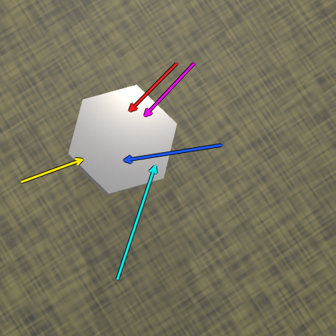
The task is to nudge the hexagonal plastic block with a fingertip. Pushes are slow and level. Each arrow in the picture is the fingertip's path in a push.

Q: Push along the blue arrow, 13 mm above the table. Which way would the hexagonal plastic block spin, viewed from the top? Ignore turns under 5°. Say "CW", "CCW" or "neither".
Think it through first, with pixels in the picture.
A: The push goes from (220, 145) to (124, 160).
In the picture, it goes mostly left.
The center of mass is at (120, 143).
The push's line passes below the center of mass.
Pushing left, below the center of mass, turns it clockwise.
Answer: CW
